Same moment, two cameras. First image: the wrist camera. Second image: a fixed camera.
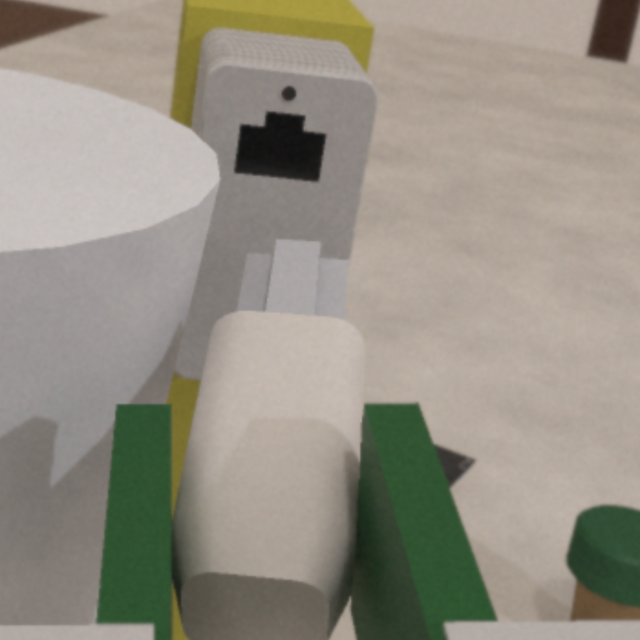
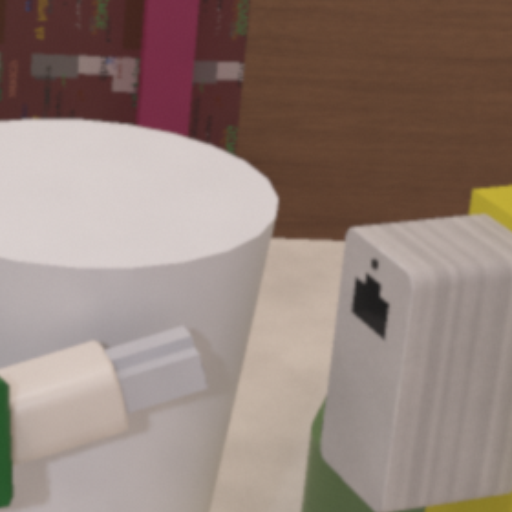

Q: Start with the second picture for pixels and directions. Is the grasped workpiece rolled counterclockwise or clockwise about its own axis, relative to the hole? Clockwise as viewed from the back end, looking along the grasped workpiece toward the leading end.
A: Counterclockwise

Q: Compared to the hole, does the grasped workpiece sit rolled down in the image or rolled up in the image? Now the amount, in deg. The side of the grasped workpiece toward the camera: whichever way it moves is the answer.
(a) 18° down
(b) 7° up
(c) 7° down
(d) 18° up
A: b

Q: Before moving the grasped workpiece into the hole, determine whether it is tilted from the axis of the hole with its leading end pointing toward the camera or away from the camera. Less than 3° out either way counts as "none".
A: Toward

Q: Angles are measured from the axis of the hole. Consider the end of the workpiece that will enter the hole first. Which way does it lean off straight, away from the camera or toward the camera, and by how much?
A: Toward the camera, 14°

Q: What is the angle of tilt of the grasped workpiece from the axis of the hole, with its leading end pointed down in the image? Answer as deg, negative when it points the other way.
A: -10

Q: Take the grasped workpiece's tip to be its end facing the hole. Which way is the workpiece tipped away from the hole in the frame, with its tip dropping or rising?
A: rising

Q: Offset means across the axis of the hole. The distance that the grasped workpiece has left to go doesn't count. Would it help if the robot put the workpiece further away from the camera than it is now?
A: No
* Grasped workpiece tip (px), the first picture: (297, 278)
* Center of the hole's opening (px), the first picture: (280, 153)
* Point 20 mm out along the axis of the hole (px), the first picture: (293, 196)
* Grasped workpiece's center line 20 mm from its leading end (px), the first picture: (282, 391)
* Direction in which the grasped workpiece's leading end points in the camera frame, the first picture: [0.14, -0.58, 0.80]
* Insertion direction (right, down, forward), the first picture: [-0.02, -0.36, 0.93]
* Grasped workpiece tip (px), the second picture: (195, 358)
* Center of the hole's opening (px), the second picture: (370, 308)
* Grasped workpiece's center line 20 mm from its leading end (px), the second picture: (85, 392)
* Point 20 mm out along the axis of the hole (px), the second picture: (268, 319)
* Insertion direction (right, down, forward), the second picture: [0.94, -0.09, 0.33]
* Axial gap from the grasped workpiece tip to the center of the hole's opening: 34 mm
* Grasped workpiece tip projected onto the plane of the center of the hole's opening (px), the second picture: (366, 337)
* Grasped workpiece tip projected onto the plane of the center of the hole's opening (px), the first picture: (274, 192)
